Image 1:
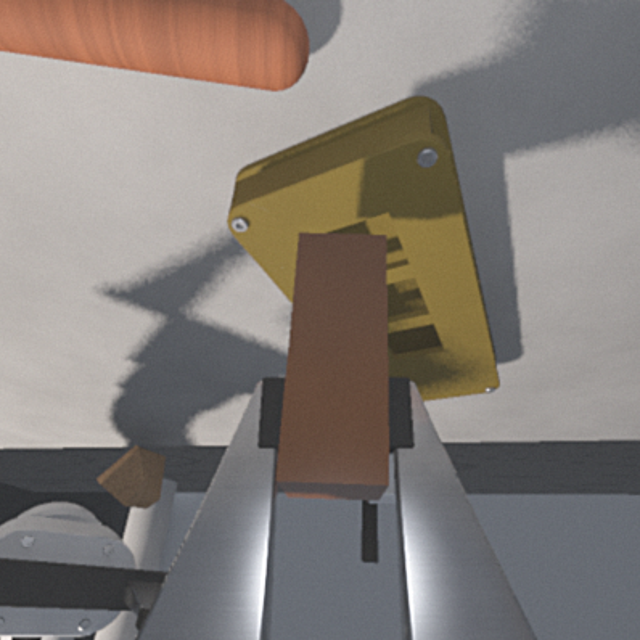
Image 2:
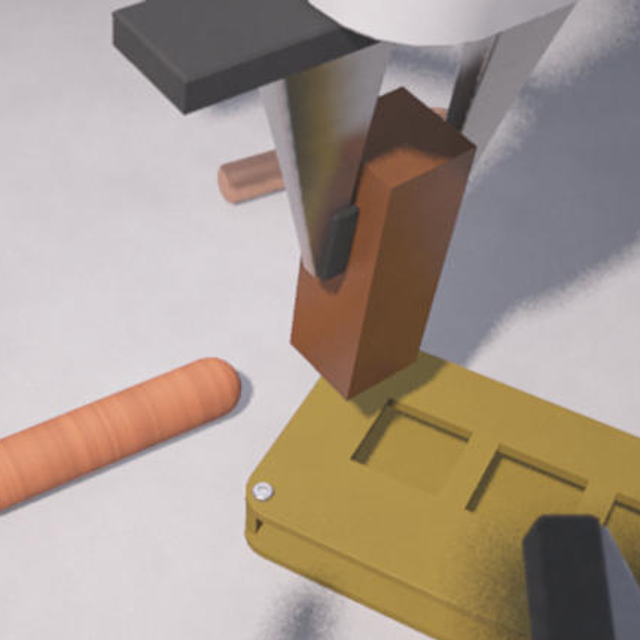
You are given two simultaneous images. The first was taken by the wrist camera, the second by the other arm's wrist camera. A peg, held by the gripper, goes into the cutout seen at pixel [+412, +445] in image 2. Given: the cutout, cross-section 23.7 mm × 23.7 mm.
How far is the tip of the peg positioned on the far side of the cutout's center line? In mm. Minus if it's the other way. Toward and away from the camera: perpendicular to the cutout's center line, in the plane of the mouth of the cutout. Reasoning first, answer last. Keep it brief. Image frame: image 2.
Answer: Image 2: tip at (352, 352), cutout at (412, 445)
Image 1: tip at (342, 262), cutout at (365, 250)
Let g be the gap along the axis, d the offset away from image 2's camera, and s the offset to the right in image 2
s ≈ -18.5 mm
In image 2 it looks 18.7 mm out along the axis: 0.65 g + 0.76 d + 0.04 s = 18.7
In image 1 it looks 3.1 mm out along the axis: 0.72 g - 0.43 d + 0.55 s = 3.1
Solving: g = 22.3 mm, d = 6.5 mm
Answer: 6.5
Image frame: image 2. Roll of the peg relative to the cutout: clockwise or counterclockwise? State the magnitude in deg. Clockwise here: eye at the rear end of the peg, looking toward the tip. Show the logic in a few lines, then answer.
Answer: Across its tip, its midline runs from (324, 324) to (381, 381)
Matched to the cutout, that would run from (312, 334) to (393, 370)
So it's rolled about 24° clockwise
Answer: Clockwise, 24 deg
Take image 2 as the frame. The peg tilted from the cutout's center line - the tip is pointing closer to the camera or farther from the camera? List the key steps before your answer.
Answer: If it were straight, the peg would be seen about 45° from end-on
It's seen about 43° from end-on
Its rear end leans 45 - 43 = 2° closer to the camera, so its tip points farther from the camera
Answer: Farther
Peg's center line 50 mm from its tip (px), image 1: (334, 442)
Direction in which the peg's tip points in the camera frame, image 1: [0.04, -0.92, 0.39]
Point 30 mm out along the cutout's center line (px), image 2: (431, 362)
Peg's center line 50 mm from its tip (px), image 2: (387, 182)
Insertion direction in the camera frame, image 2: [-0.02, 0.56, 0.83]
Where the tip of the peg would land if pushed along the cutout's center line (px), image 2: (343, 413)
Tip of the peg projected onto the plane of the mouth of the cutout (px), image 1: (344, 204)
